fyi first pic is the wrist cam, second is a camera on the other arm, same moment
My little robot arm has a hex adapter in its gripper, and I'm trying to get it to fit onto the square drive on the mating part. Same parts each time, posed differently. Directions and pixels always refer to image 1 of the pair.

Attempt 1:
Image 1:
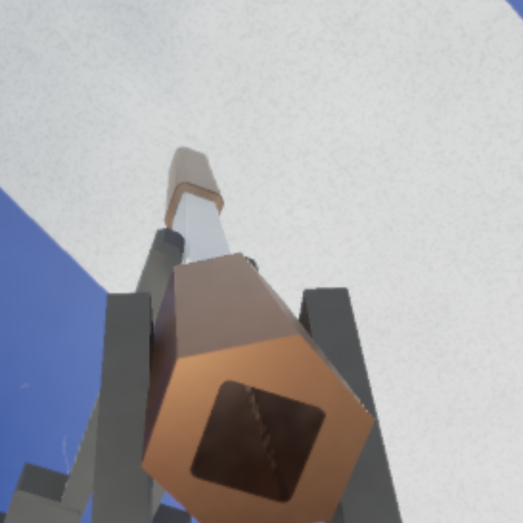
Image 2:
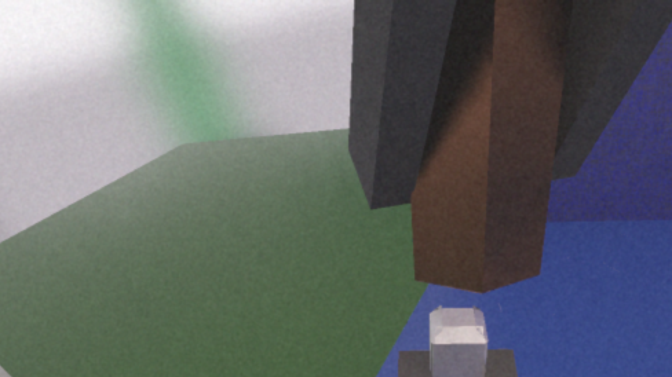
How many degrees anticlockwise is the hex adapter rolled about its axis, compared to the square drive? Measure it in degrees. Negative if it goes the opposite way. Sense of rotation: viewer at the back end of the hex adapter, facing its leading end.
2

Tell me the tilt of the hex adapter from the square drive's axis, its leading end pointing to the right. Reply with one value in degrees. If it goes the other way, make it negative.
-2

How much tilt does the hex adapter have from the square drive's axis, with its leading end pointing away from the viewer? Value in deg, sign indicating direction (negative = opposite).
5

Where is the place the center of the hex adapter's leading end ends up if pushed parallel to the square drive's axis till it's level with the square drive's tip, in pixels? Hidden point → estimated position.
(215, 297)

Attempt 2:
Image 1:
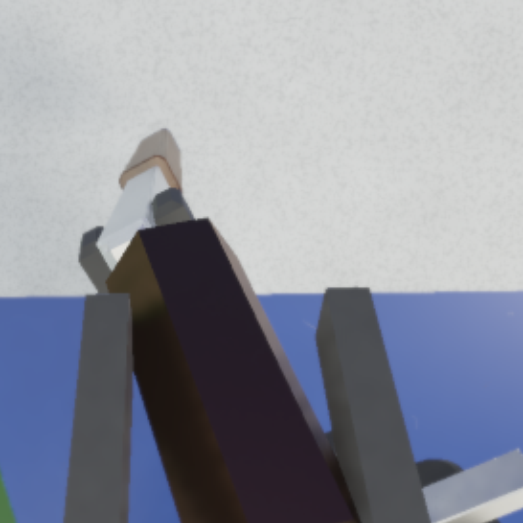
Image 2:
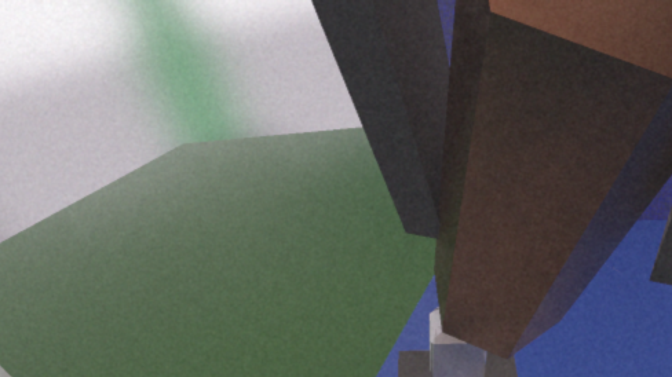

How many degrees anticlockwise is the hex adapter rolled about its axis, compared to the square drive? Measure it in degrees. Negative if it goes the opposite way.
6

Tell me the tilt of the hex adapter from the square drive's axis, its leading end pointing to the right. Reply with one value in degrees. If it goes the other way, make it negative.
-16

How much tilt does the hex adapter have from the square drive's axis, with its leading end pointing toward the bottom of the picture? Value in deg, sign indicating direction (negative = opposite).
-29

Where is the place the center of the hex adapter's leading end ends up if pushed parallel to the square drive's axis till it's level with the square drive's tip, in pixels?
(172, 258)
